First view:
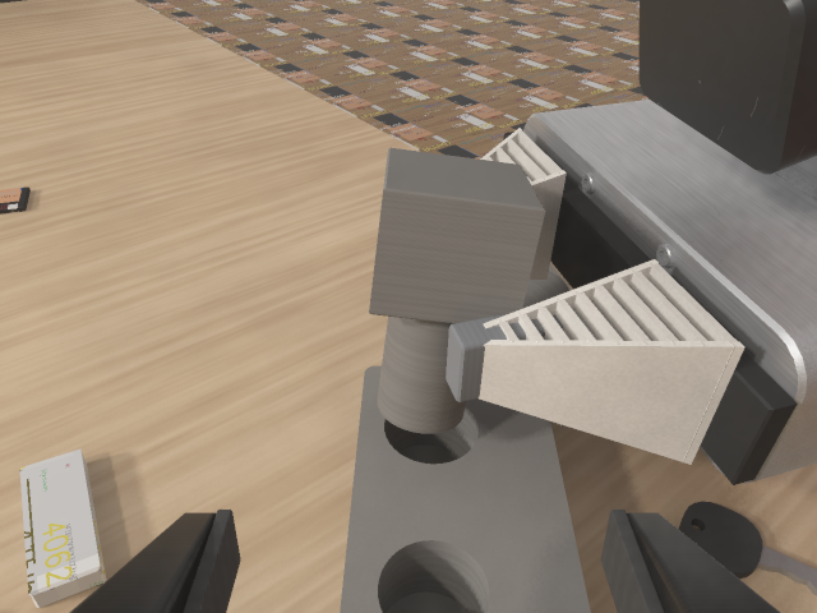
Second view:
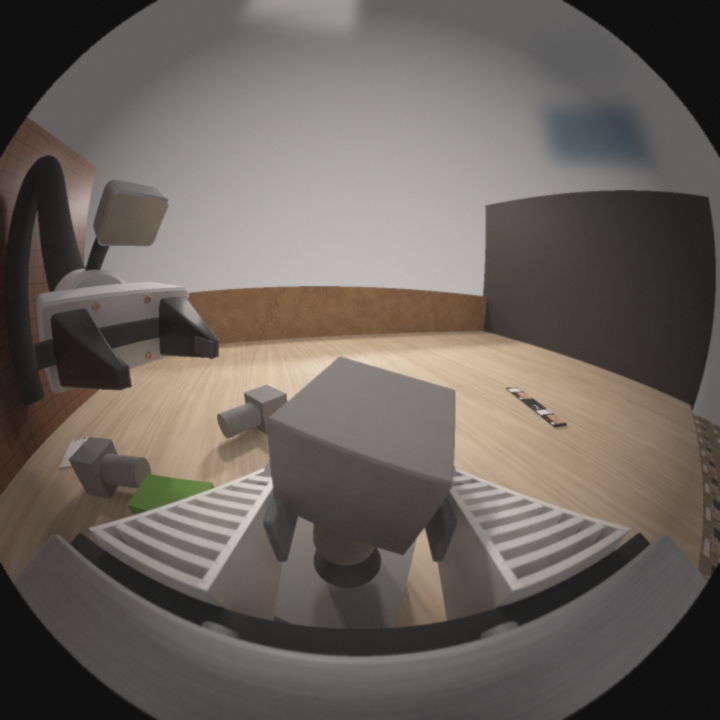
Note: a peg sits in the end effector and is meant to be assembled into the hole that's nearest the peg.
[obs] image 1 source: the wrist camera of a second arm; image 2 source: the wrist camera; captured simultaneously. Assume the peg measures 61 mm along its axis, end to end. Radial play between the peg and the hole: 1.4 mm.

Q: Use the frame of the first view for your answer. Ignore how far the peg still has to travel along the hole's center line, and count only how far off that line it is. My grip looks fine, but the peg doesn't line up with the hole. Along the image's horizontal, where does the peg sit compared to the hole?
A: To the left of it.
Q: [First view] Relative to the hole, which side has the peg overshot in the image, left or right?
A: Left
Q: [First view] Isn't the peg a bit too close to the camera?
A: Yes
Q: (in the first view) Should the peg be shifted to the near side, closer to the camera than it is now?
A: No
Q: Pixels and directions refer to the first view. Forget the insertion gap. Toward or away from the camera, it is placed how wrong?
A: Too much toward the camera
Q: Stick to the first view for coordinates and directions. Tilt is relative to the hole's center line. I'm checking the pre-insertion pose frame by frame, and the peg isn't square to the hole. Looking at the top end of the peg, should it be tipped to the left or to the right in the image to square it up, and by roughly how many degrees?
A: To the left, about 5°
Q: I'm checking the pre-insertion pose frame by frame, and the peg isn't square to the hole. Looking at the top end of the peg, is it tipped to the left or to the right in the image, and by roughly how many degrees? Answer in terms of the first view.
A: To the right, about 5°
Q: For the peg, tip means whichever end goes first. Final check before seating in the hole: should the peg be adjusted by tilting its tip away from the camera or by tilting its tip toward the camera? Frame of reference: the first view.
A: It should be adjusted by tilting its tip 10° away from the camera.
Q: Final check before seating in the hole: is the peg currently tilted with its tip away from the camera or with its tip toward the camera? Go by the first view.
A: It is tilted with its tip 10° toward the camera.
